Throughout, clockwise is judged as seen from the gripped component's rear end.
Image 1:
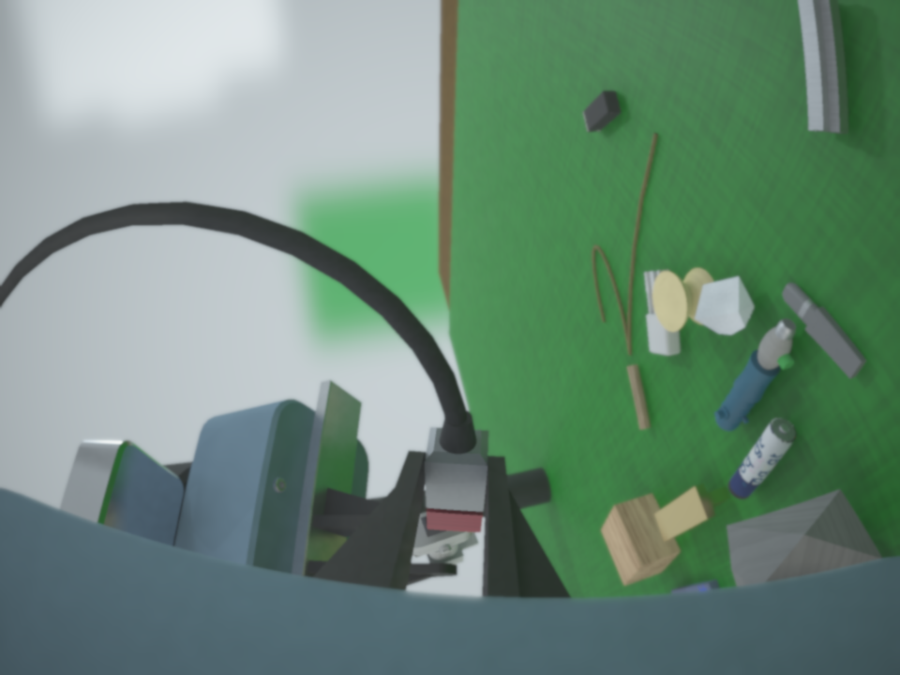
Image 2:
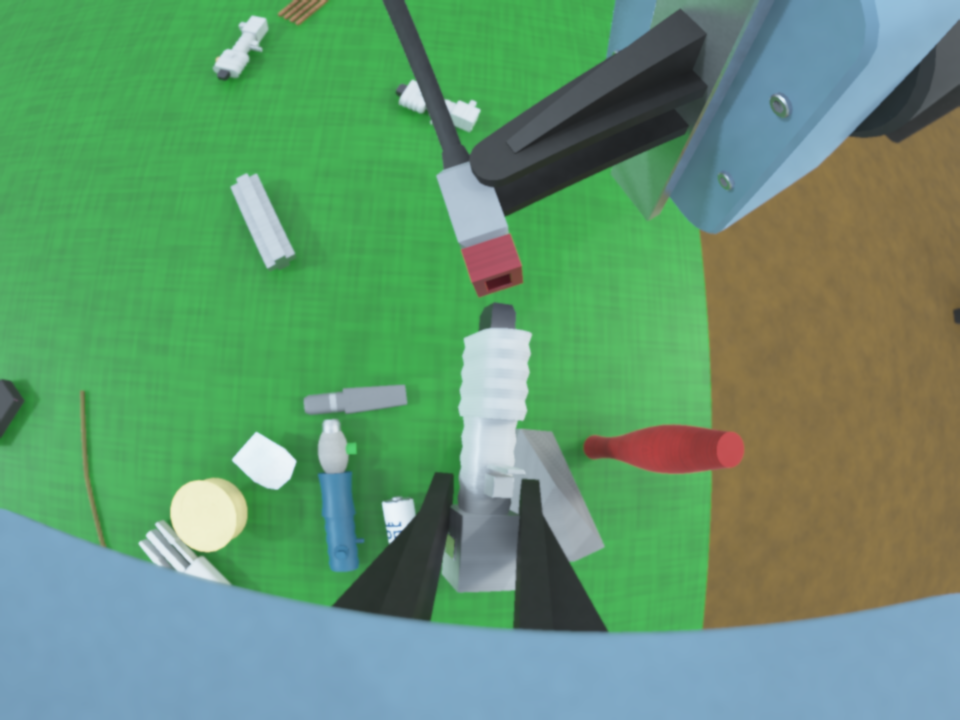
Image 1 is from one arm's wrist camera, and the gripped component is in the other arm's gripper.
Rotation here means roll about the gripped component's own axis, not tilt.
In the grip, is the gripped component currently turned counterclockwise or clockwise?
clockwise
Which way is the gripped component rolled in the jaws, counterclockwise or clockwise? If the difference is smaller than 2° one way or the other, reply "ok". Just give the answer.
clockwise
